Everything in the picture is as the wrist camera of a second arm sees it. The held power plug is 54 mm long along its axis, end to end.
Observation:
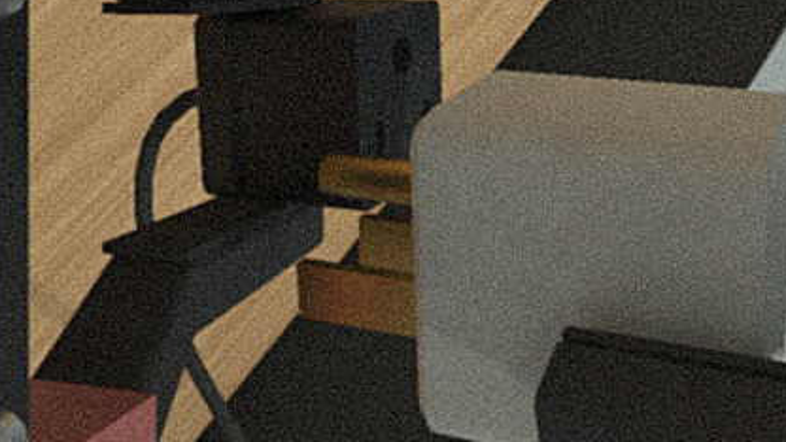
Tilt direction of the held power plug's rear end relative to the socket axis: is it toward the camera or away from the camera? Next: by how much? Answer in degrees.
1° away
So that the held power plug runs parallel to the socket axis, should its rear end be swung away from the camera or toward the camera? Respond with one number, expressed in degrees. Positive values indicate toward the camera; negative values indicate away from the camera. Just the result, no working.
1
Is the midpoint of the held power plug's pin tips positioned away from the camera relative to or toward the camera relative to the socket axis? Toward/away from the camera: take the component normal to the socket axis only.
toward
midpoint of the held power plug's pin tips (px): (329, 220)
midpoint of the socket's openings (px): (403, 98)
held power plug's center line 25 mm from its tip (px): (526, 248)
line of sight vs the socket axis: 61°
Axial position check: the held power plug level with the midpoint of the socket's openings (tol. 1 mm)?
yes
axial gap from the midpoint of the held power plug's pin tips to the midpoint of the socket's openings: 0.3 mm
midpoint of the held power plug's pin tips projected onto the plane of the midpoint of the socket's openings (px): (327, 219)
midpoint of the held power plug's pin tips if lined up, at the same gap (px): (405, 98)
